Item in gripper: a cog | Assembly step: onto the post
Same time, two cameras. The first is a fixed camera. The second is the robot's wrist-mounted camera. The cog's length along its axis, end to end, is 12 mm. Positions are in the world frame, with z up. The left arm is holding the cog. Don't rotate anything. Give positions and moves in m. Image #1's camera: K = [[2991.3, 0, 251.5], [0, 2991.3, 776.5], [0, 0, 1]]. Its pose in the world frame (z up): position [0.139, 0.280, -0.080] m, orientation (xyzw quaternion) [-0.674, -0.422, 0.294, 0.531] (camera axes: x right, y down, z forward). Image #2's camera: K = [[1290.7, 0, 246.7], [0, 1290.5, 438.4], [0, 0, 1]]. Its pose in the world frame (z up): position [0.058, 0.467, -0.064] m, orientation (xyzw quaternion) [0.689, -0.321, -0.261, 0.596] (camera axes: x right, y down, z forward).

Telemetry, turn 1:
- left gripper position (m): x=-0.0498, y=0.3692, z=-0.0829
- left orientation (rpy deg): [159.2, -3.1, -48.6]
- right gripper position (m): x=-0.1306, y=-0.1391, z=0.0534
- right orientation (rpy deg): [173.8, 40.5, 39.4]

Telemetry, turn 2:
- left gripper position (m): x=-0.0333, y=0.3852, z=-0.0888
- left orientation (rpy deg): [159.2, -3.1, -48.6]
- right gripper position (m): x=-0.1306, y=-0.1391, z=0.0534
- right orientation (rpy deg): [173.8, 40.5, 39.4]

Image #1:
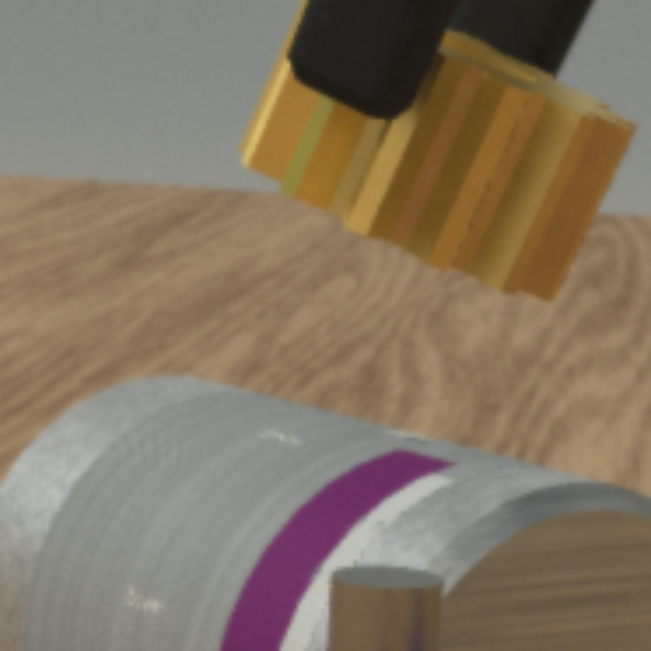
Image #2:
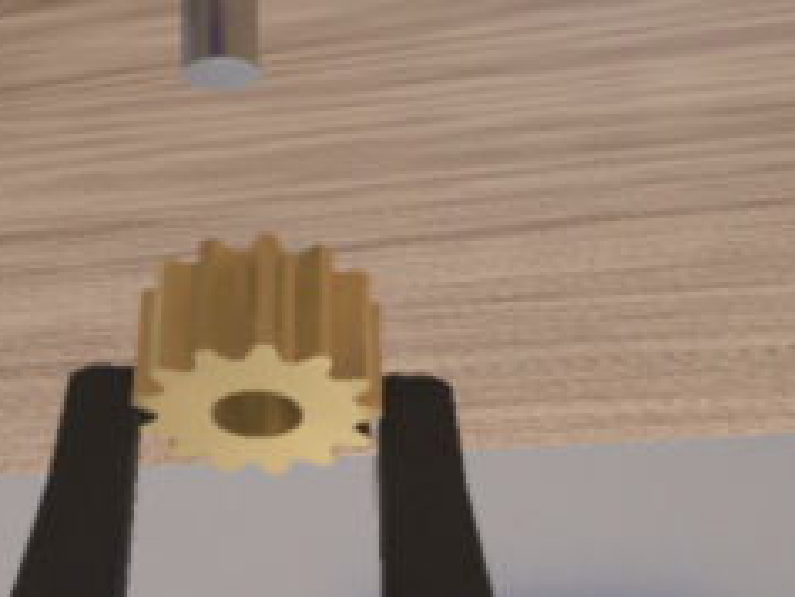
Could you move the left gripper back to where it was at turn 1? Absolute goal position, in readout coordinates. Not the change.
x=-0.0498, y=0.3692, z=-0.0829
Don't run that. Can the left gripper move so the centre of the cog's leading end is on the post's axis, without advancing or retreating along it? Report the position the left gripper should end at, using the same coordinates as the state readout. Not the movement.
x=-0.0357, y=0.3876, z=-0.0888
